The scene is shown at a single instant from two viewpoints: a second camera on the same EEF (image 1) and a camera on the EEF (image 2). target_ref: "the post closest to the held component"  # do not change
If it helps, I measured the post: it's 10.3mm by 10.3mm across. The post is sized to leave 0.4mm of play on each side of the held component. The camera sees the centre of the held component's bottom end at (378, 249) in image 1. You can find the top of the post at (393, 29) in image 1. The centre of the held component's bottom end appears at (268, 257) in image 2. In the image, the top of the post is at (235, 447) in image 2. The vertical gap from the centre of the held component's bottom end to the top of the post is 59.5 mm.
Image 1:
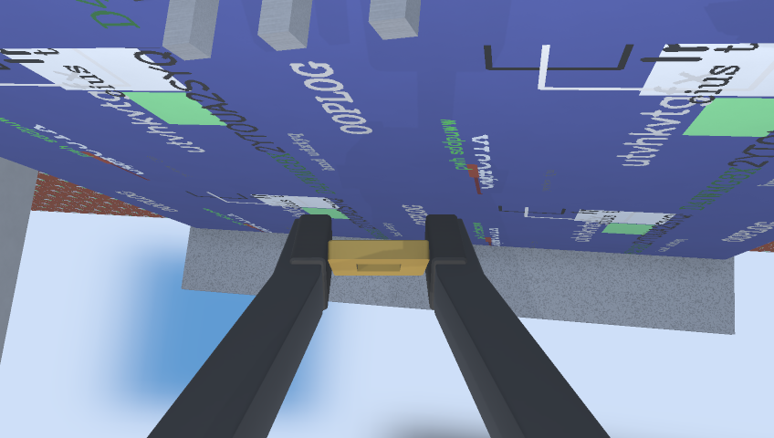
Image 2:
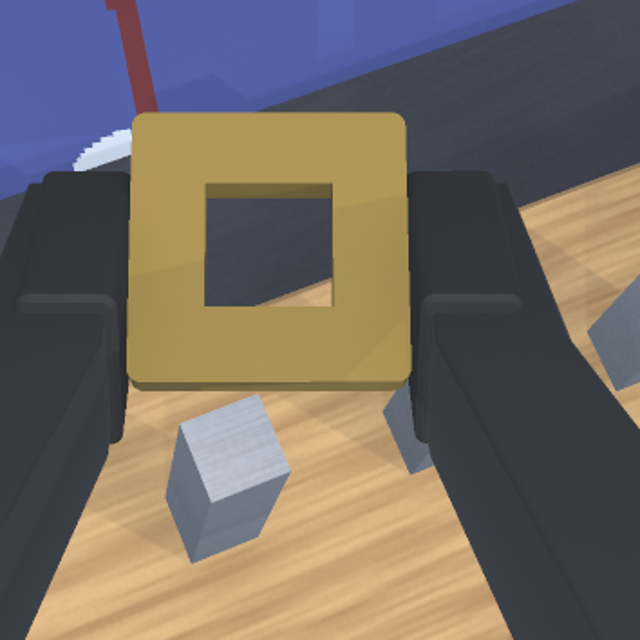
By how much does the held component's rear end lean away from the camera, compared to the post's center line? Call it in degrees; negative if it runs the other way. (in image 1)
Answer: -4

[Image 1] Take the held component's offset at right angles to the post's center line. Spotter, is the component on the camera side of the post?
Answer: No

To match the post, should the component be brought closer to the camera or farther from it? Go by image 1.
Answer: Closer

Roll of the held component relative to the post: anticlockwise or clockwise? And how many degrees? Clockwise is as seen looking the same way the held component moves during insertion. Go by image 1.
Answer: Clockwise, 22°

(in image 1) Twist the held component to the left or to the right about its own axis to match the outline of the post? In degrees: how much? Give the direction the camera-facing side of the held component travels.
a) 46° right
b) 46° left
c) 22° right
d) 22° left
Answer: d

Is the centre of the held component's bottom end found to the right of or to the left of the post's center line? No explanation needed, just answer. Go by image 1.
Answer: Right

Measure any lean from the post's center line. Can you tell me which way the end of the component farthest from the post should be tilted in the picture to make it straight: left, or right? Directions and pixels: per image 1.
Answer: Left

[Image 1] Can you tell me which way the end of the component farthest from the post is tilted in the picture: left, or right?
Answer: Right

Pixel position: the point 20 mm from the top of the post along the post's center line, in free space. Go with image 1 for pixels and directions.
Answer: (386, 99)

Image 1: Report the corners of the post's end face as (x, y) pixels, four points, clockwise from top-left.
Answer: (368, 21), (404, 17), (417, 36), (383, 39)

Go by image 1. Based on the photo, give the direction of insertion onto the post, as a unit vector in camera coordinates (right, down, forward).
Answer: [0.09, -0.98, 0.18]

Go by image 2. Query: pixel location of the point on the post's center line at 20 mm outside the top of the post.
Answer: (248, 407)

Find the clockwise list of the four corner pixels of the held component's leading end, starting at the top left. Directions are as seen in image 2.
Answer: (136, 129), (401, 129), (407, 391), (130, 392)

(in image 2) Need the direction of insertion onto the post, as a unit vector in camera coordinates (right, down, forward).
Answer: [-0.10, 0.36, 0.93]

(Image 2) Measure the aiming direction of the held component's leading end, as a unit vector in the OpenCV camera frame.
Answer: [-0.01, 0.29, 0.96]

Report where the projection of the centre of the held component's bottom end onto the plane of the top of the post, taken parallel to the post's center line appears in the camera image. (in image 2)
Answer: (223, 414)

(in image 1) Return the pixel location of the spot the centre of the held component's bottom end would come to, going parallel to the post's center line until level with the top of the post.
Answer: (398, 36)

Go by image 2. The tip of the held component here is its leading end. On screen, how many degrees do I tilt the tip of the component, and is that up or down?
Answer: 4°, down

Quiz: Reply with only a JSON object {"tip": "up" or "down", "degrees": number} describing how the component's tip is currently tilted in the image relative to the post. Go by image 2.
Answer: {"tip": "up", "degrees": 4}

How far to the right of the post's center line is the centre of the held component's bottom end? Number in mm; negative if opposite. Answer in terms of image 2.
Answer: -1.5

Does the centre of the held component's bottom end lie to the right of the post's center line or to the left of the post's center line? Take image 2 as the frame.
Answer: Left
